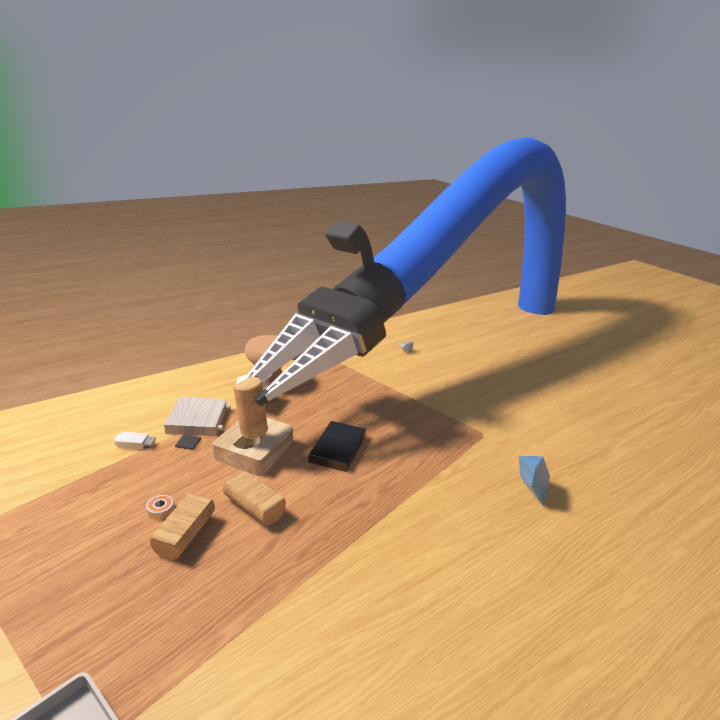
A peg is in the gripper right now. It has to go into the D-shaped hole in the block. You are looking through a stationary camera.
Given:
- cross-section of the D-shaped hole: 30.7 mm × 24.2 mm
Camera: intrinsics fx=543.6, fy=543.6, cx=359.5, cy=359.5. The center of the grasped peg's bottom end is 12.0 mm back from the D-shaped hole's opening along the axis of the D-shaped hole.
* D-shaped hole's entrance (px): [246, 440]
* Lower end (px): [254, 431]
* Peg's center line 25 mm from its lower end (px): [251, 411]
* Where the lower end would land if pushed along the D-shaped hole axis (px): [254, 440]
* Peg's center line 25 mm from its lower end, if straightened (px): [253, 412]

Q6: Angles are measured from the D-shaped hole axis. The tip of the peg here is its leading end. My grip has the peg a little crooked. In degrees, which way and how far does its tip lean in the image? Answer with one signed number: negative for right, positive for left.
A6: -5°

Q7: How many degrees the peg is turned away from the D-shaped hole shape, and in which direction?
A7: 11° clockwise

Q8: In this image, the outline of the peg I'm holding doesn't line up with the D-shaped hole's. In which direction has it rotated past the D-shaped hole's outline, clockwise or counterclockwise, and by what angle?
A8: Clockwise, 11°.
